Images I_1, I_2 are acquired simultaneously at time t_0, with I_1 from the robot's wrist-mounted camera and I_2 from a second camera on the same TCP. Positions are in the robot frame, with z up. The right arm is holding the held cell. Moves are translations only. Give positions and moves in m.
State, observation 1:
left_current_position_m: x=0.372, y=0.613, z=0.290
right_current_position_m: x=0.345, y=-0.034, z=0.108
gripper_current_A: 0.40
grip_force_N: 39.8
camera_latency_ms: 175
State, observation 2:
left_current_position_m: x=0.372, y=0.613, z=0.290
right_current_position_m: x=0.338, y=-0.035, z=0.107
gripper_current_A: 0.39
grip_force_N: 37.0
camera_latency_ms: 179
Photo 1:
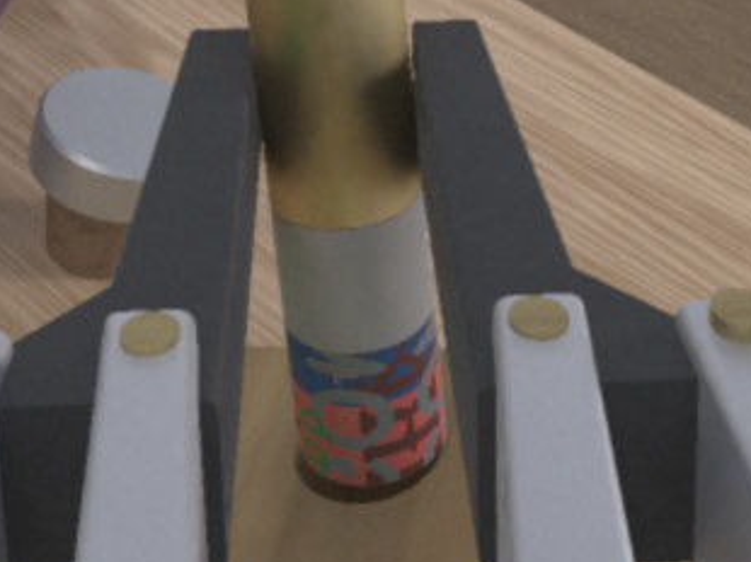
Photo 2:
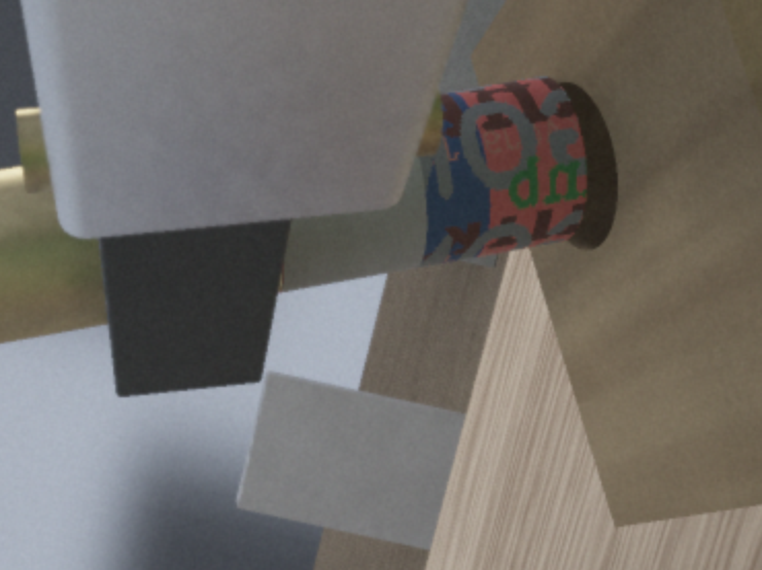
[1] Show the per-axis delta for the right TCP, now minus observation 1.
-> x=-0.007, y=-0.001, z=-0.001

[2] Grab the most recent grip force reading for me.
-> 37.0 N
